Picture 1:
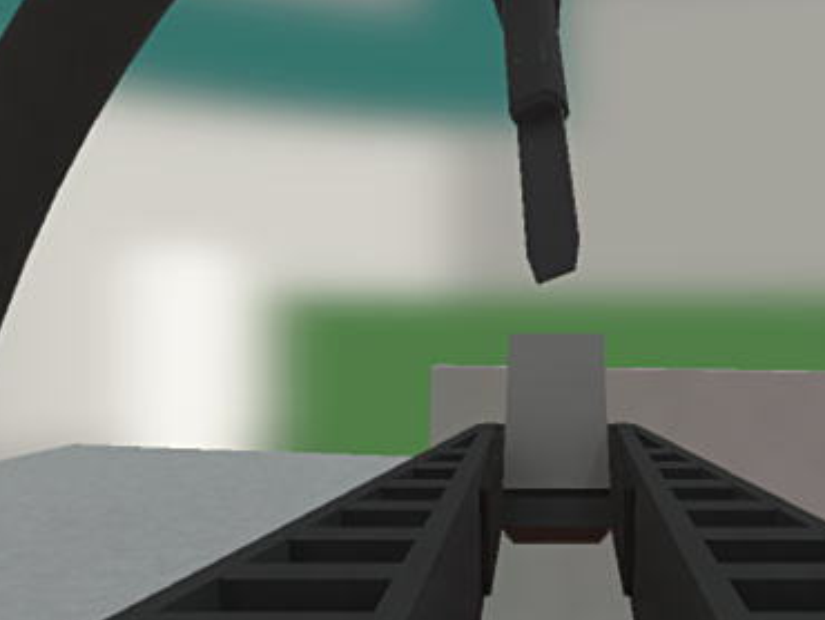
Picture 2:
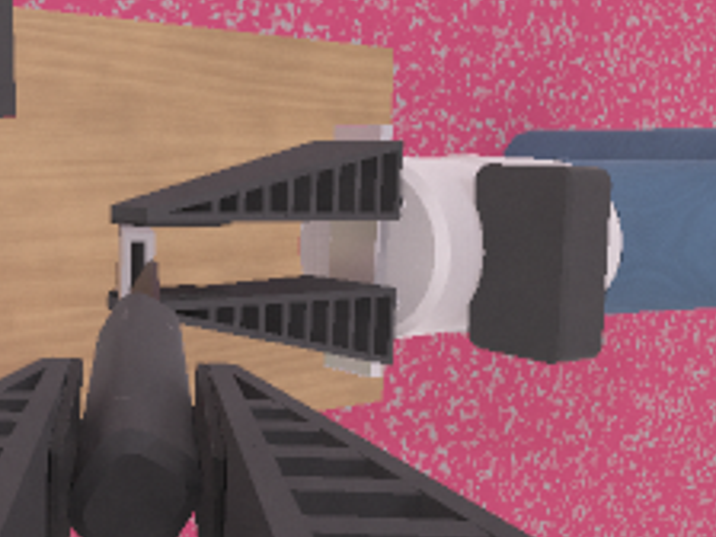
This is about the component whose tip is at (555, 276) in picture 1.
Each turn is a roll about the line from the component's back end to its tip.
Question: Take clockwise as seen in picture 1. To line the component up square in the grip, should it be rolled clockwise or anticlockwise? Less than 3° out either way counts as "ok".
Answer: Clockwise
